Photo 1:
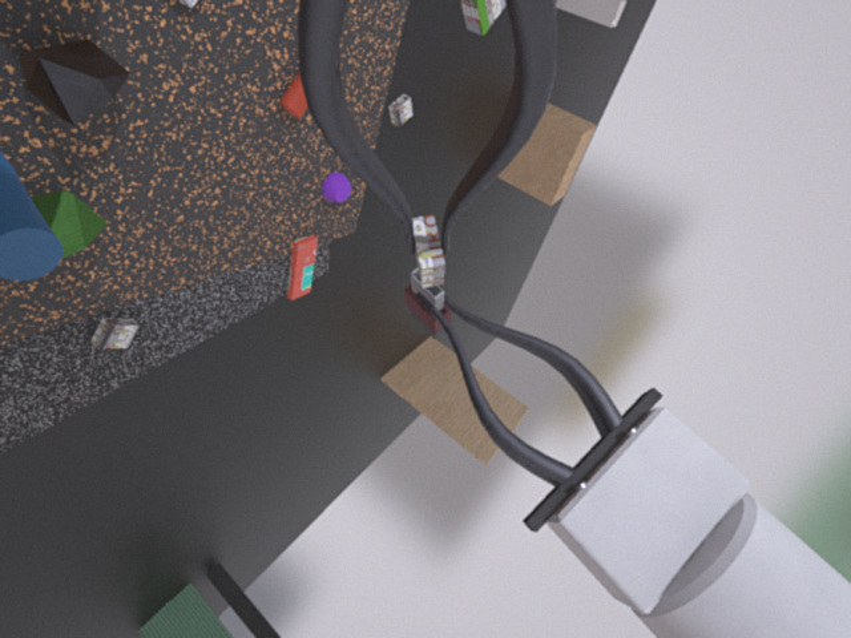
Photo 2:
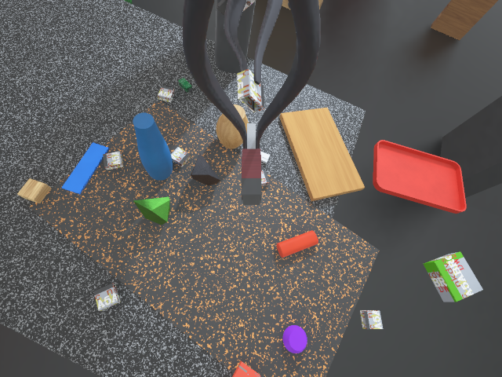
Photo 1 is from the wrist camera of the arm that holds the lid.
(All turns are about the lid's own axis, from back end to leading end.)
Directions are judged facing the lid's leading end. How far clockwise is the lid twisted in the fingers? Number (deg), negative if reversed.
11

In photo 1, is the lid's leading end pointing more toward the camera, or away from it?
away

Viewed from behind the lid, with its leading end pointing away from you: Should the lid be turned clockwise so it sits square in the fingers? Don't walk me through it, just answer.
yes
